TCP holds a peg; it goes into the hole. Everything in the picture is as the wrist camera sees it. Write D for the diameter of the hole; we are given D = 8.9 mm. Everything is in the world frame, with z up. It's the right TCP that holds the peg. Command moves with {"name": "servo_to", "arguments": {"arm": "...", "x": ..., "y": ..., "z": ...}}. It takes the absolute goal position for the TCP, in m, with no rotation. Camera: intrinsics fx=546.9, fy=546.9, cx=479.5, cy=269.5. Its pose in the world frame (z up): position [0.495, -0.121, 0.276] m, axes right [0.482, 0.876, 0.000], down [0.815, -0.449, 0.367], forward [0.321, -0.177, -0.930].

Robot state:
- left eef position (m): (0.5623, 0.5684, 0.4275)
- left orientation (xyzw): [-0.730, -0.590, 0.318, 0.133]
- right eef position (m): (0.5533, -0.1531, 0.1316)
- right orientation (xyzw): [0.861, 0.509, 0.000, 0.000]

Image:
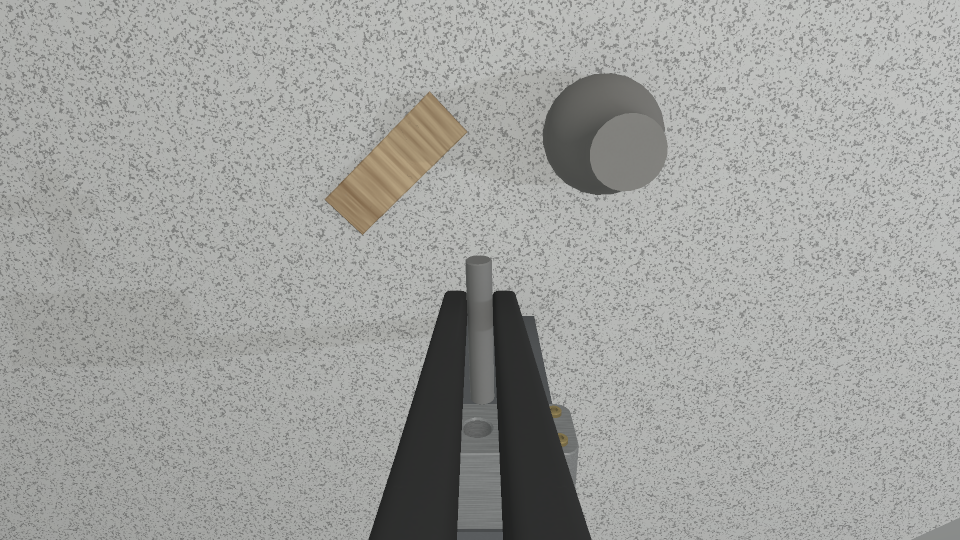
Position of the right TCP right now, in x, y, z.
(0.5533, -0.1531, 0.1316)
